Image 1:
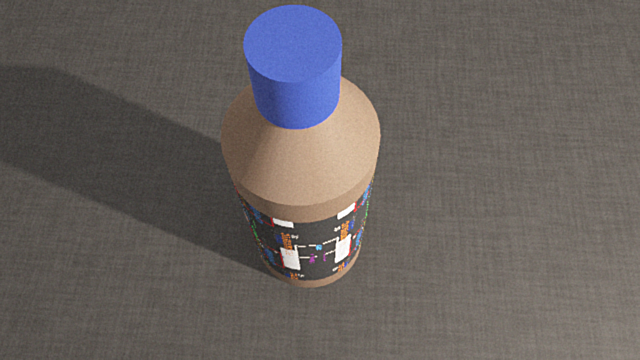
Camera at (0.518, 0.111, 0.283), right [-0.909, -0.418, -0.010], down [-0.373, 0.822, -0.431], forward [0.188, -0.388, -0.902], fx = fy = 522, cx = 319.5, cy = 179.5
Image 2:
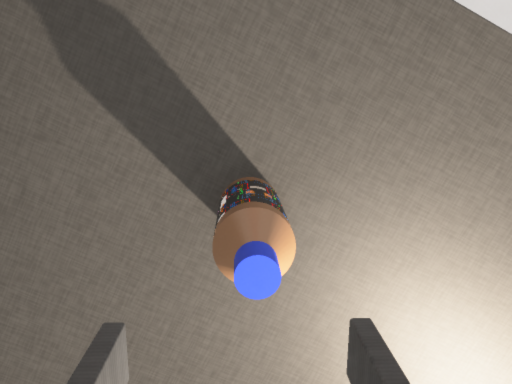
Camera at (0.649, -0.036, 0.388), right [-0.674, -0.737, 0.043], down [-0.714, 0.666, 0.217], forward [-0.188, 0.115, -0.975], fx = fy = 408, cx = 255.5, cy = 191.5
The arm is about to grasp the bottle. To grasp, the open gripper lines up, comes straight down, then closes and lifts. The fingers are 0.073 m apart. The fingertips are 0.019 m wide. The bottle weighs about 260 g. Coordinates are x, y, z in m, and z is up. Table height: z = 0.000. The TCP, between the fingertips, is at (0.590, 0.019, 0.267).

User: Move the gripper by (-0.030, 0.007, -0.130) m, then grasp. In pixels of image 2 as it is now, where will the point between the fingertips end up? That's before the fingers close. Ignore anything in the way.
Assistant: (261, 268)

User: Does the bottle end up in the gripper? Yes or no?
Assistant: Yes

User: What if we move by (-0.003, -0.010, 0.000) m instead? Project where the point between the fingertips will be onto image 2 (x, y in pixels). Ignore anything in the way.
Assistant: (266, 336)

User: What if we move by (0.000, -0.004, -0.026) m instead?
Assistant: (246, 303)

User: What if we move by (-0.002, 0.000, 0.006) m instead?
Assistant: (244, 365)

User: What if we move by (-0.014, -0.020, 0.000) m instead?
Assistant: (311, 337)

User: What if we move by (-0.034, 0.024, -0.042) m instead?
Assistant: (251, 374)
